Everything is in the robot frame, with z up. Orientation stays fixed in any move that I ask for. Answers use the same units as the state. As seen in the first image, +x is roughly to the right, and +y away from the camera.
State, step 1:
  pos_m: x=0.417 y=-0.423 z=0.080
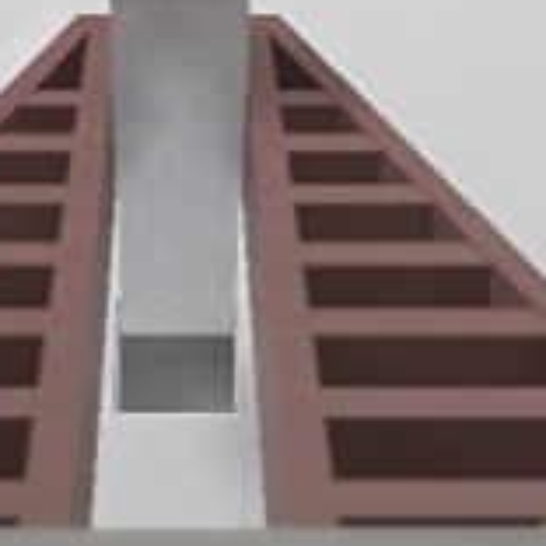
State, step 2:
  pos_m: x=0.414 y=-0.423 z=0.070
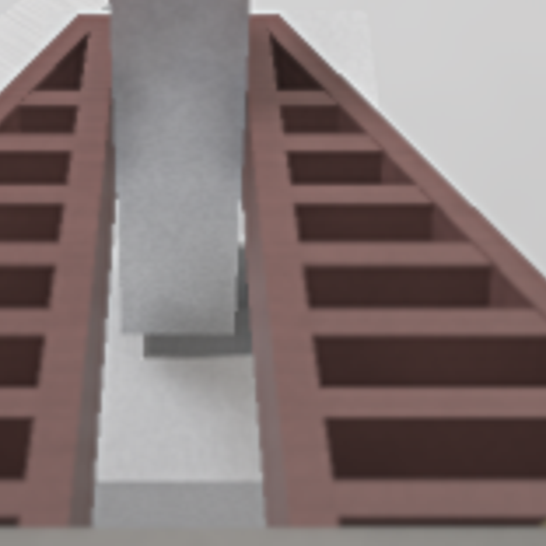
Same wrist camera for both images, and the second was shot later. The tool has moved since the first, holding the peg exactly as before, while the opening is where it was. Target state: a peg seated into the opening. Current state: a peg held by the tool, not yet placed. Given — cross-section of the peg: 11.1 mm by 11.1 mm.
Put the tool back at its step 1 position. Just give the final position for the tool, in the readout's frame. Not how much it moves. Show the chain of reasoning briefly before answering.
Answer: Now at x=0.414 y=-0.423 z=0.070
Move by x=0.003 y=0.000 z=0.010
x: 0.414 + 0.003 = 0.417
y: -0.423 + 0.000 = -0.423
z: 0.070 + 0.010 = 0.080
So: x=0.417 y=-0.423 z=0.080
